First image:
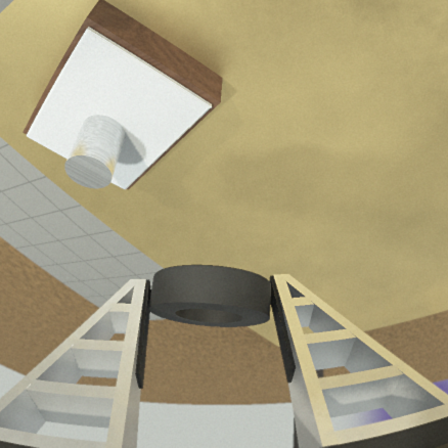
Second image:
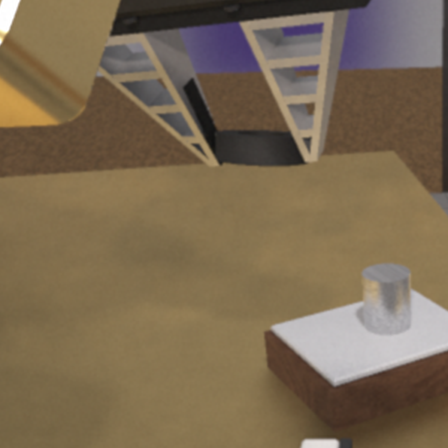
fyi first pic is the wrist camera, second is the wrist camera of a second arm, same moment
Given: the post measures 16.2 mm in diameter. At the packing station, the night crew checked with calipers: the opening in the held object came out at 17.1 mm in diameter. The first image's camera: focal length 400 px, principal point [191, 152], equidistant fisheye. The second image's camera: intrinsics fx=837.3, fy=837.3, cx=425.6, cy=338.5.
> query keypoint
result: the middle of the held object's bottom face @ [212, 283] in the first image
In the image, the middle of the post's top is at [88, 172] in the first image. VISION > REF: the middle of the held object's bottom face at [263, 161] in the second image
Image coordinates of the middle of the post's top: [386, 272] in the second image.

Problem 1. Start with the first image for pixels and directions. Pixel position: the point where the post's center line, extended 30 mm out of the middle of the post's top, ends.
[60, 251]
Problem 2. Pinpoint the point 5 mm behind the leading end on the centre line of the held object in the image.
[210, 301]
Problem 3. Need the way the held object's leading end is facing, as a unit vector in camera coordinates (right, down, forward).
[0.10, -0.82, 0.56]
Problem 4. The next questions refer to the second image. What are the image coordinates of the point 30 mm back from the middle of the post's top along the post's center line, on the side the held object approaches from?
[383, 185]
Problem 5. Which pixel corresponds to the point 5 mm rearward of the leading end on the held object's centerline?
[263, 145]
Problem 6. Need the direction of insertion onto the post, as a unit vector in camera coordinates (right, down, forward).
[0.01, 0.89, 0.46]
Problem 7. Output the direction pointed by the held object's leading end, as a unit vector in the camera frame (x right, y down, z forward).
[-0.05, 0.95, 0.30]
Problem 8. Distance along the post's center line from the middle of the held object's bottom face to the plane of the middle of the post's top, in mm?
34.2 mm
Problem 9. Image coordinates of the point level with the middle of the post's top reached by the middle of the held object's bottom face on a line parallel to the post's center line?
[272, 257]
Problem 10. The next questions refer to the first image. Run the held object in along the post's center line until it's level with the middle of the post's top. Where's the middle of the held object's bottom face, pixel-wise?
[220, 182]
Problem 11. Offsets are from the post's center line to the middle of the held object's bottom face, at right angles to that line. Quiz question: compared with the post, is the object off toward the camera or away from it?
Toward it
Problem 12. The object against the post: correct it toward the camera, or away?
away
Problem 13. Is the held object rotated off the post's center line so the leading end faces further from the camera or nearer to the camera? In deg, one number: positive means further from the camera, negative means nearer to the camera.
-10
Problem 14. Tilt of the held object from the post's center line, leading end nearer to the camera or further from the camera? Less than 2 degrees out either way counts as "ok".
nearer
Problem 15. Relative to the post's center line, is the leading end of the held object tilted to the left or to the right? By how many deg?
2 degrees left
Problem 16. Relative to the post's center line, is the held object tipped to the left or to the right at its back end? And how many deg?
2 degrees right
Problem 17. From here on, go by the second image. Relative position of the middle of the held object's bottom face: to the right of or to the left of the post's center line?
left
